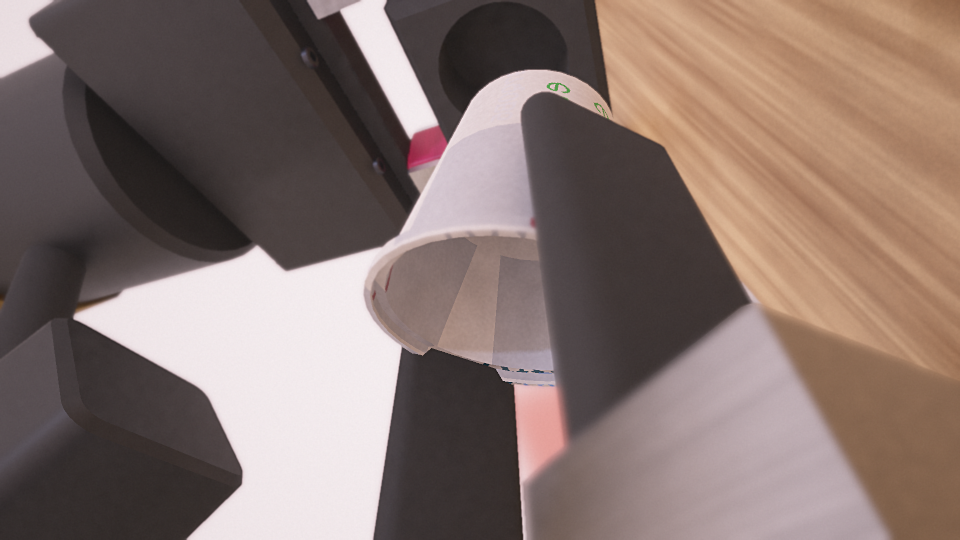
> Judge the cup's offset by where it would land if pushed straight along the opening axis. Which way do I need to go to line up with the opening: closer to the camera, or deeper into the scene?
Deeper into the scene.
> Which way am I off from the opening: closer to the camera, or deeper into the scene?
Closer to the camera.
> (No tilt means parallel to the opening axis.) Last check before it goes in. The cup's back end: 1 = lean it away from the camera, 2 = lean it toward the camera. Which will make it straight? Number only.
2
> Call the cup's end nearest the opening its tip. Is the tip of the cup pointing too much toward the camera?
Yes
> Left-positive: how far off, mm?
-7 mm
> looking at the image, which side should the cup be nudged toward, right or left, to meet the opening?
left
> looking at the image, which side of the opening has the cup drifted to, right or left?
right
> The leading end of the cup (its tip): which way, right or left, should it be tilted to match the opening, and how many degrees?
Left, 5°
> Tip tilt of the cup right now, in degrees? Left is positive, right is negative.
-5°
